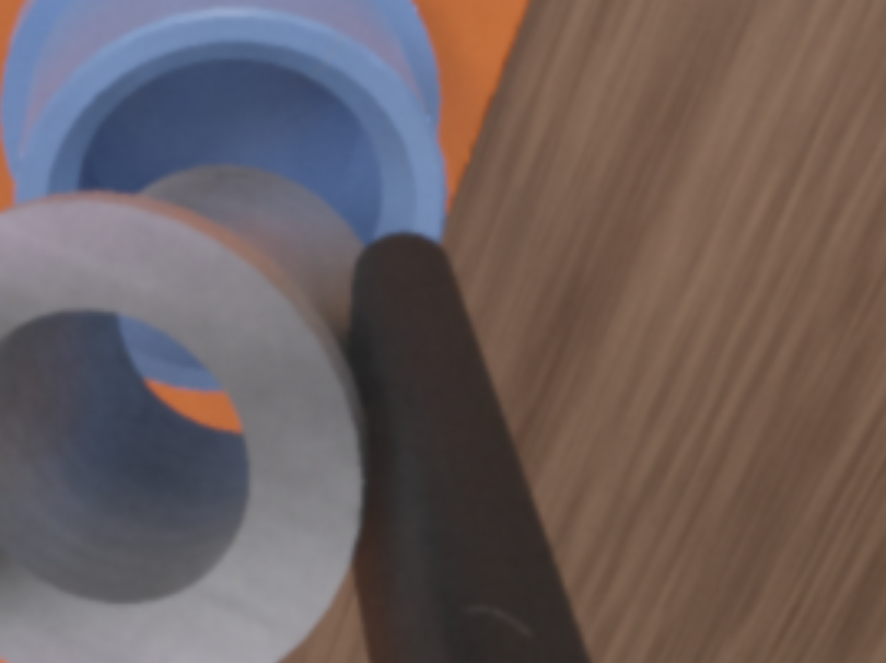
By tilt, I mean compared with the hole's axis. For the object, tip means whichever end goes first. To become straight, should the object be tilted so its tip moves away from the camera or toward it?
It should be tilted so its tip moves toward the camera.
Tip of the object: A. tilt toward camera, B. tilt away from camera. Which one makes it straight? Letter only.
A
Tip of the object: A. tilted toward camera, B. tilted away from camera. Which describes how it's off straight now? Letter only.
B
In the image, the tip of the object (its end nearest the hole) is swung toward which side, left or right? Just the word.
right
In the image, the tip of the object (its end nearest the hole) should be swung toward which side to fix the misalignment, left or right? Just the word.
left
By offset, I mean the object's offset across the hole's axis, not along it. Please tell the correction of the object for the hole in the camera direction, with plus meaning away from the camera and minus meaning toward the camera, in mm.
-3.1 mm
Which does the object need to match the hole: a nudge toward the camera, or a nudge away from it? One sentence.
It needs a nudge toward the camera.
